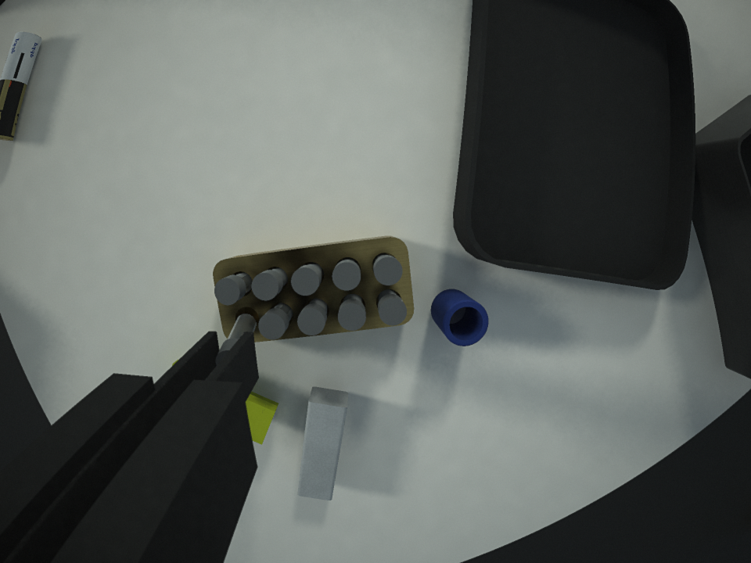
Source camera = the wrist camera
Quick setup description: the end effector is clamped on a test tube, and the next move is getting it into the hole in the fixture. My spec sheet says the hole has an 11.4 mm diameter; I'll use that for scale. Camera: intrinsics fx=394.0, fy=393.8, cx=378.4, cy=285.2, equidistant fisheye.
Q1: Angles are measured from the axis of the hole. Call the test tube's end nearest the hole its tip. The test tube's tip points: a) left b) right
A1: a
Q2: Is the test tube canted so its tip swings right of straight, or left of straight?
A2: Left
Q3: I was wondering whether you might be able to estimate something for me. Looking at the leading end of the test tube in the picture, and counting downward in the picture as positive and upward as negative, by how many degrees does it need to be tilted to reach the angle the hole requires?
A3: +11°
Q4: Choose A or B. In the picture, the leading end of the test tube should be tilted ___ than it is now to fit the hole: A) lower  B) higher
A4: A
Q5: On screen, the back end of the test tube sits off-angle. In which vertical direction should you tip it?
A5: Up
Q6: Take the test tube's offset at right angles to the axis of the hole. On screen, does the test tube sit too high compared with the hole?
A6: No
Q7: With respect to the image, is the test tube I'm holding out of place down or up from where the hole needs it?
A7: down
